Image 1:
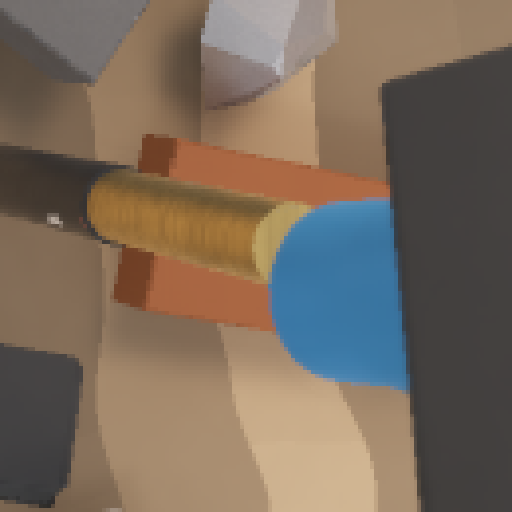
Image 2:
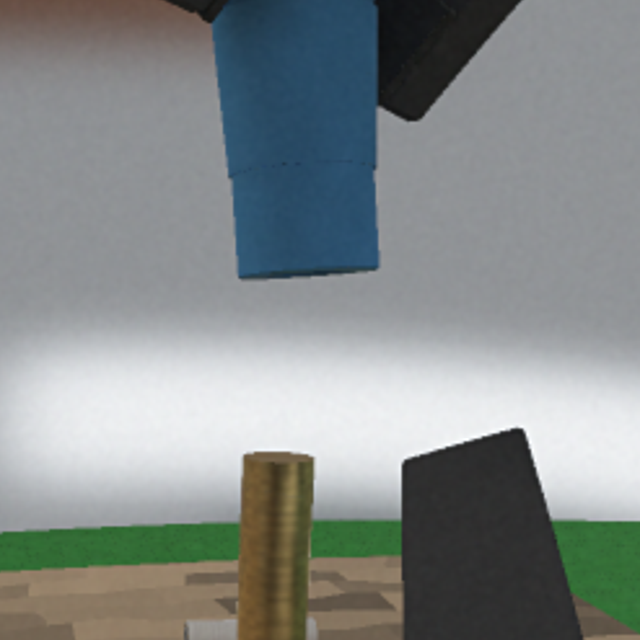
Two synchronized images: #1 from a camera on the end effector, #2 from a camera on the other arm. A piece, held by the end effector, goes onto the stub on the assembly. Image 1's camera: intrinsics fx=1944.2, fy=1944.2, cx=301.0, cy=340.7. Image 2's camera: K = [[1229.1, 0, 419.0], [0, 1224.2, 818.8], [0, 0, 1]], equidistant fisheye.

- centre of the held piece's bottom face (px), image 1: x=345, y=291
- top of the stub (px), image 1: x=292, y=246
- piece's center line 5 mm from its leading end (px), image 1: x=371, y=292
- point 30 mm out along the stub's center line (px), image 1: x=420, y=276
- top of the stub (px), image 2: x=278, y=456
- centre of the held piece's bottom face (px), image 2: x=309, y=273
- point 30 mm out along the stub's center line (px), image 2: x=289, y=249
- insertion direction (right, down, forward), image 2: [-0.07, 0.90, 0.43]
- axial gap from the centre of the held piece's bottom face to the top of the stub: 27 mm
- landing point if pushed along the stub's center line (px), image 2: x=298, y=465
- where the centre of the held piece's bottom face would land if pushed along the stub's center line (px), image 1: x=238, y=263
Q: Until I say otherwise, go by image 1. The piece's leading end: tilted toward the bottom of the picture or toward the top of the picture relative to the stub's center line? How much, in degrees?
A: down, 7°
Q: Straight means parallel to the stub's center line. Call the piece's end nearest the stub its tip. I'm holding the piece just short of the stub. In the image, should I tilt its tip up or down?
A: Up
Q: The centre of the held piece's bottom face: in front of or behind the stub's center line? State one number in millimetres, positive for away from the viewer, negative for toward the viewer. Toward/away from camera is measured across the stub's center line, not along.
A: -6
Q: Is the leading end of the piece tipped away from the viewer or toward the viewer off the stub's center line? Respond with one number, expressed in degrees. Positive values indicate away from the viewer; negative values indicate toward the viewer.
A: -3
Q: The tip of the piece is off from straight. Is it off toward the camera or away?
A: toward
